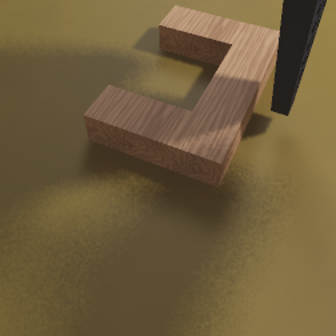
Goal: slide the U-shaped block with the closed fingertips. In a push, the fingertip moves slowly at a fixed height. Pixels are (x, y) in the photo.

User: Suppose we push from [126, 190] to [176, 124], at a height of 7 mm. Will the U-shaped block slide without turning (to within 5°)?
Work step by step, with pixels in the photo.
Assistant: In the photo, it goes mostly up.
The center of mass is at [205, 85]. Projected to the push's height, it's at [204, 89].
The push's line passes through the center of mass.
Pushing up, through the center of mass, slides it with almost no turn.
Answer: Yes.
